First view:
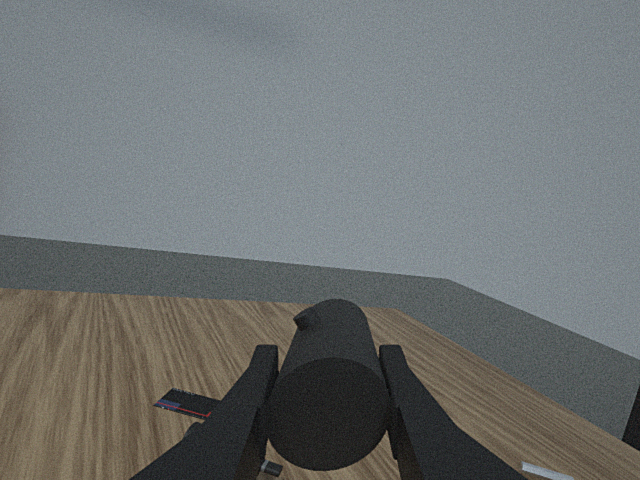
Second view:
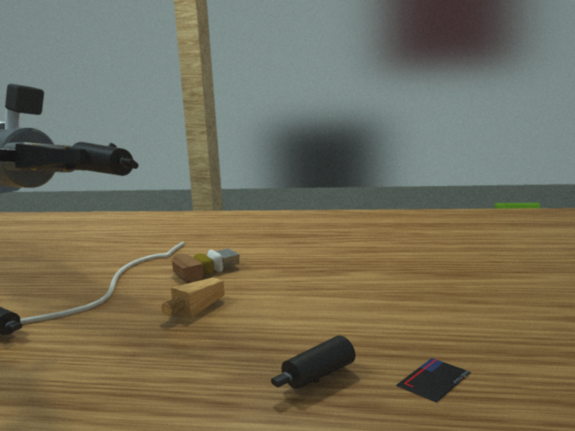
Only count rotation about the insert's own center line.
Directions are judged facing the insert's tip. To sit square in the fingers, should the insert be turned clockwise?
no

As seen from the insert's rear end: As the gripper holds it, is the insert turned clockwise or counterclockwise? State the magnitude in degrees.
counterclockwise, 31°

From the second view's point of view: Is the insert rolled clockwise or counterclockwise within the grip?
clockwise

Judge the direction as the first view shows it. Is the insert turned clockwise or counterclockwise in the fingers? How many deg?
counterclockwise, 31°

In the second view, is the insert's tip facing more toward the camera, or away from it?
toward
